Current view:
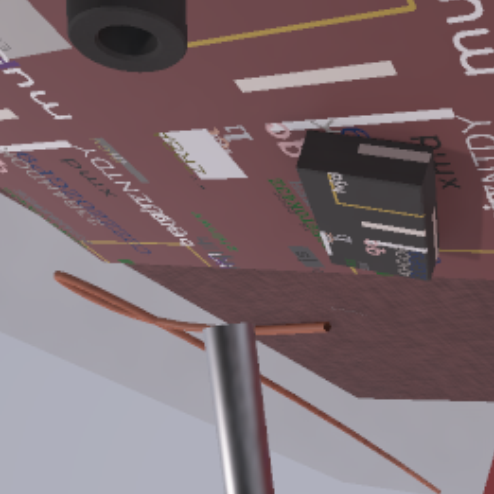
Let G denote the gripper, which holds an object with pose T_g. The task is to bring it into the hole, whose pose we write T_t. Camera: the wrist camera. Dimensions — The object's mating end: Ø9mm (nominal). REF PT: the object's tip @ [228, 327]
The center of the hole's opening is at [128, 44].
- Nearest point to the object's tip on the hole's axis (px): [136, 322]
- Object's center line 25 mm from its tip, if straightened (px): [230, 470]

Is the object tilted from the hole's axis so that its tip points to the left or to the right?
Left

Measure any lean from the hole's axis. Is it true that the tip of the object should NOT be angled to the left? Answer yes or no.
yes
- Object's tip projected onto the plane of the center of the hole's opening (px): [225, 60]
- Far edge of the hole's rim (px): [130, 59]
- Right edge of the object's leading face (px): [253, 324]
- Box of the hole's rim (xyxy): [98, 27, 158, 59]

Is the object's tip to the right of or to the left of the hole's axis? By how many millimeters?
Right, 15.5 mm

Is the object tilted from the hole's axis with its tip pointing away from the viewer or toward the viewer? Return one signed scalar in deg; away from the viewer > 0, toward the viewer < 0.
-1

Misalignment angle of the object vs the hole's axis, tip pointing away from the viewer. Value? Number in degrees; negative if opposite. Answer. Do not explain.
-1
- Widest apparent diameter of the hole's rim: 60 px
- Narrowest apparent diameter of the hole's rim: 31 px

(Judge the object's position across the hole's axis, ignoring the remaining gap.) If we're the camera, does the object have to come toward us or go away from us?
toward us

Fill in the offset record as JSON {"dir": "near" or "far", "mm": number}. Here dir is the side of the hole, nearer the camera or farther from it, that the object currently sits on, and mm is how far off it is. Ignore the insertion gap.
{"dir": "far", "mm": 2.5}
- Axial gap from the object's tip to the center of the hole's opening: 43.4 mm
